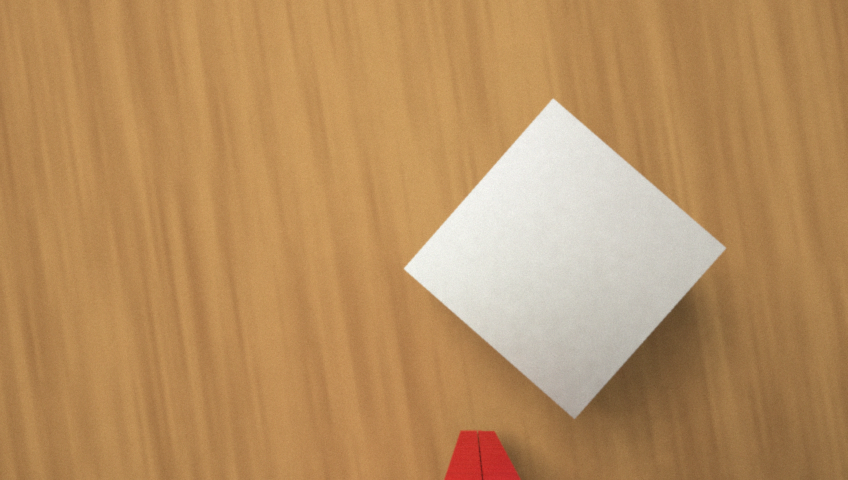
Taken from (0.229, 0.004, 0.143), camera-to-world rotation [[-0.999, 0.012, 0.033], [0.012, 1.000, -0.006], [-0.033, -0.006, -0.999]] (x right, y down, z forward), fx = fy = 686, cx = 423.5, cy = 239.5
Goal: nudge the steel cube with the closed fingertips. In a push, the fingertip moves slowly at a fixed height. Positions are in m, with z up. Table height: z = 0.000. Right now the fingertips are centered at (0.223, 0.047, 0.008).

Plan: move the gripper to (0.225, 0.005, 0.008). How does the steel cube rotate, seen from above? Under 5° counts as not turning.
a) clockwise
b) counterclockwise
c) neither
a

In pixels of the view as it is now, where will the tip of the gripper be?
(468, 248)

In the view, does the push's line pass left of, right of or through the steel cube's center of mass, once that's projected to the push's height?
Left of it

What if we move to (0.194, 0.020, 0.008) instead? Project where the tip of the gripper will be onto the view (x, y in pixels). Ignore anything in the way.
(624, 324)
